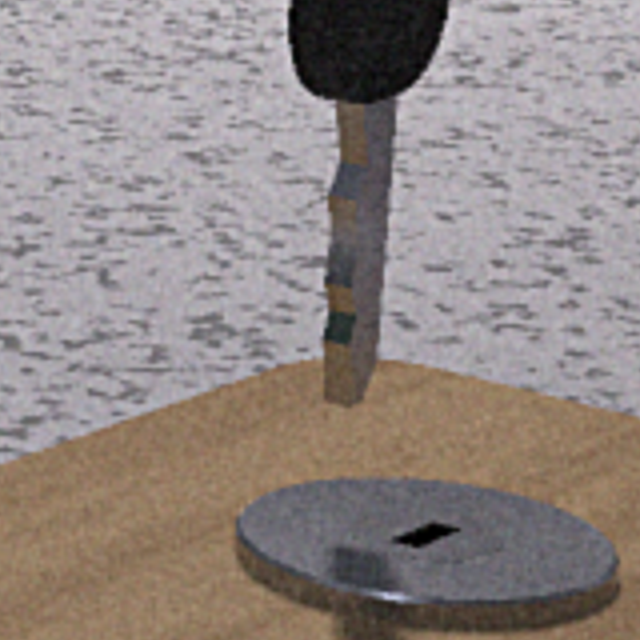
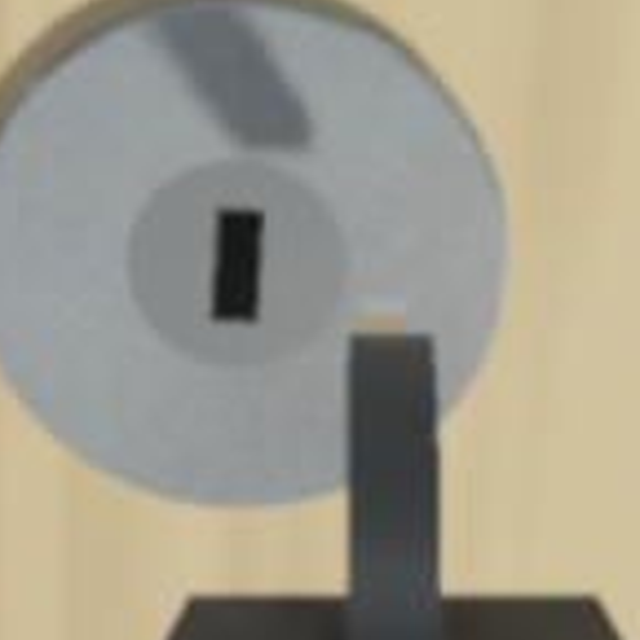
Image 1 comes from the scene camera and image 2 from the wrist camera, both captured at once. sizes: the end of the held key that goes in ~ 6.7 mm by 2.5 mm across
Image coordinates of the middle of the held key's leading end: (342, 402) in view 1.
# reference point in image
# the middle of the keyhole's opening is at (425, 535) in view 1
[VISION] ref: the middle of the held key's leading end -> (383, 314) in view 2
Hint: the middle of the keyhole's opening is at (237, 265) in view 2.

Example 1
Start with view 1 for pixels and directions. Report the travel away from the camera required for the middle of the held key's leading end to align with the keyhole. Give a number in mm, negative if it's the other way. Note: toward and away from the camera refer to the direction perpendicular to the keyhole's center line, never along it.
-3.2
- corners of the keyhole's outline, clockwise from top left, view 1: (389, 541), (433, 522), (462, 530), (418, 549)
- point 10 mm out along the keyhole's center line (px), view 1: (435, 419)
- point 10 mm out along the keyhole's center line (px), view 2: (229, 324)
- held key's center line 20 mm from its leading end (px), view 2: (387, 456)
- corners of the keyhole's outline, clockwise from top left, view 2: (216, 206), (265, 209), (258, 323), (210, 320)
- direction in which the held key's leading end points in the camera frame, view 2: [0.00, -0.34, 0.94]
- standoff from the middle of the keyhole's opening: 9.8 mm
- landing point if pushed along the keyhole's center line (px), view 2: (382, 257)
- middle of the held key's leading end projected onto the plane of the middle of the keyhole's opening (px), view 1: (333, 514)
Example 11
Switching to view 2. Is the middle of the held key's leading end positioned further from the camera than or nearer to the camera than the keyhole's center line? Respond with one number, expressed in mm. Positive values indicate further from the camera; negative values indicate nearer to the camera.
-1.0
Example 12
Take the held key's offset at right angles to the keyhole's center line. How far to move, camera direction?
1.0 mm away from the camera.
